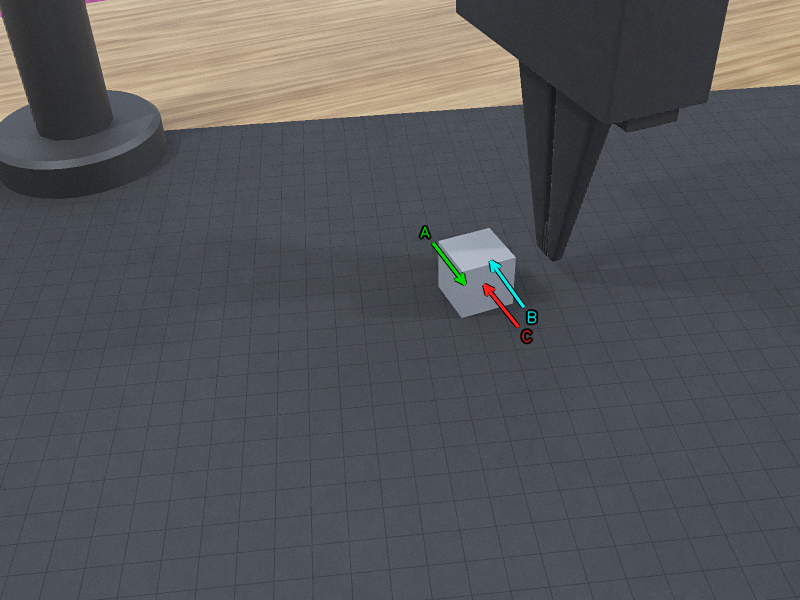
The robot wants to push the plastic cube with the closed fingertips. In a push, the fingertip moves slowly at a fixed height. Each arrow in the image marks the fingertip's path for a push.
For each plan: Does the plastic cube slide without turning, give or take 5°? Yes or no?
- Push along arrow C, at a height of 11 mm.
Yes
